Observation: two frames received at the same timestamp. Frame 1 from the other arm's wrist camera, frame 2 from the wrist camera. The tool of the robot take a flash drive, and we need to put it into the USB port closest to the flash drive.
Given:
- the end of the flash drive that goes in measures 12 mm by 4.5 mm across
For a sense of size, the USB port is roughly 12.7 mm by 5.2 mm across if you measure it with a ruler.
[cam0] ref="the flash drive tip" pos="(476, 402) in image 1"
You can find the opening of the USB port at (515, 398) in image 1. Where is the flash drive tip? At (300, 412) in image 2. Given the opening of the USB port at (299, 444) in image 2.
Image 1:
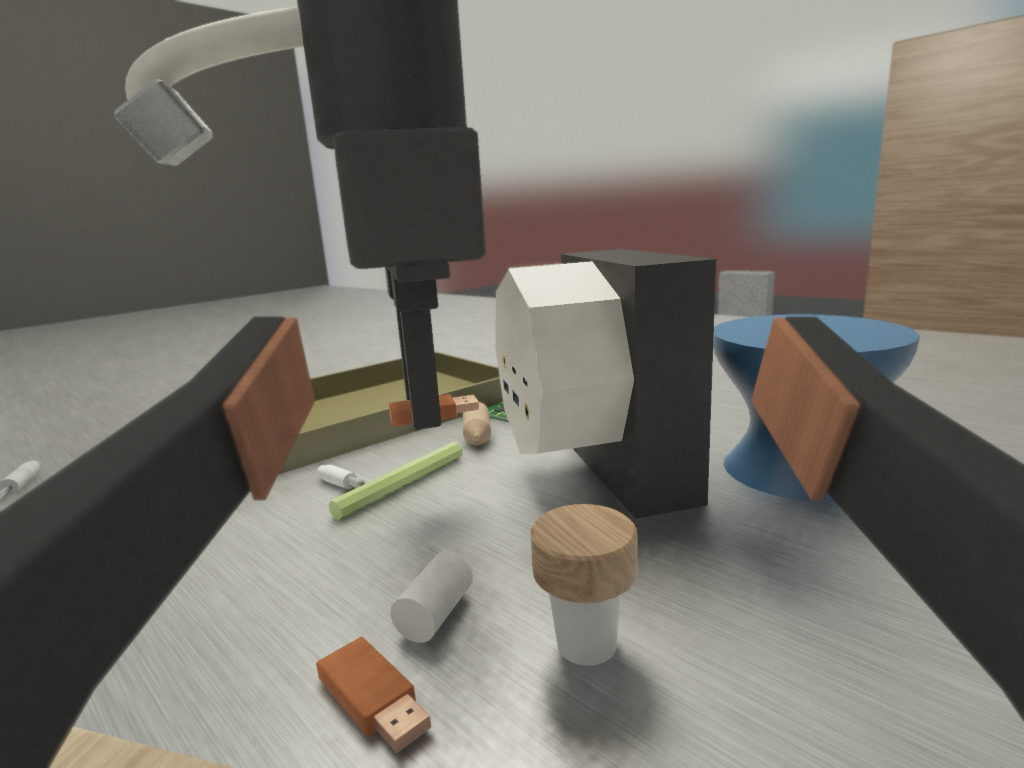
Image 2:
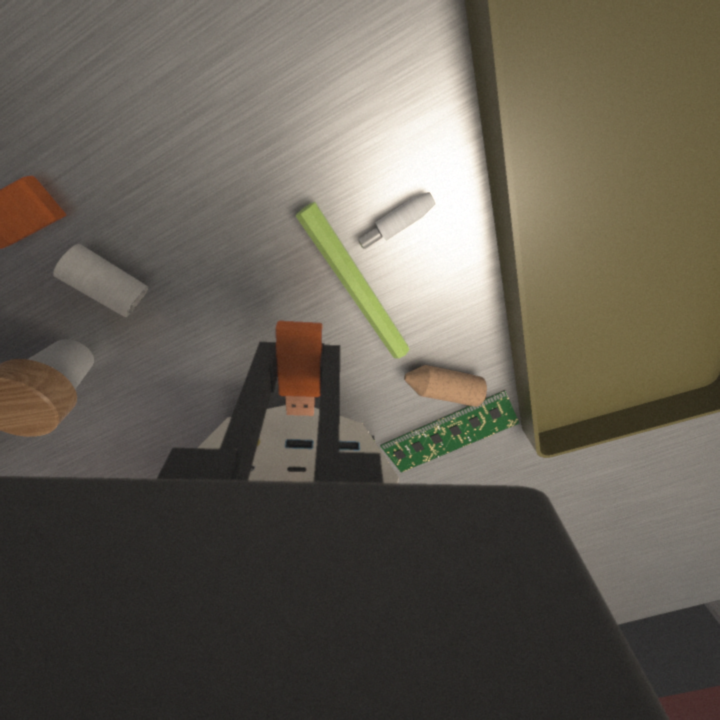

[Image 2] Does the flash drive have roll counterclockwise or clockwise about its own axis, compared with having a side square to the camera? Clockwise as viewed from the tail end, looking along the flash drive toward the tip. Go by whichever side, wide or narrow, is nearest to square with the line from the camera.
Clockwise

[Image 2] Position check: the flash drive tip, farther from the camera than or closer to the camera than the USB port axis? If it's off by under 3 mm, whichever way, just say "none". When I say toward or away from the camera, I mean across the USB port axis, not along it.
none

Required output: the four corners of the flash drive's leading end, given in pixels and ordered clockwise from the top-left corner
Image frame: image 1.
(473, 394), (478, 401), (479, 409), (474, 402)

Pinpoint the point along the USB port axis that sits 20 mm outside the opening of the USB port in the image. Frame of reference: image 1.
(478, 403)

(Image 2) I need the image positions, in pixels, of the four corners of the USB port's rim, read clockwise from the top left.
(286, 439), (312, 440), (312, 448), (285, 447)

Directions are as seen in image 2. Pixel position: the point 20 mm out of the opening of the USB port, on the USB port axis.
(300, 412)

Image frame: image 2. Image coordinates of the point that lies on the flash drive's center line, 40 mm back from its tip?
(299, 334)

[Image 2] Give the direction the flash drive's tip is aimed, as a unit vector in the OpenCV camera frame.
[-0.08, 0.83, 0.55]

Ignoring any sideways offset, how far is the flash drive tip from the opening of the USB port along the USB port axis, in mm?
21 mm

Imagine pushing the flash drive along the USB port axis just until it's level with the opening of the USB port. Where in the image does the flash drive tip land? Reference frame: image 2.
(299, 445)

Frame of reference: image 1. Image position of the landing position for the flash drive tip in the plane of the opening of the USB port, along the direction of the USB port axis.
(515, 397)
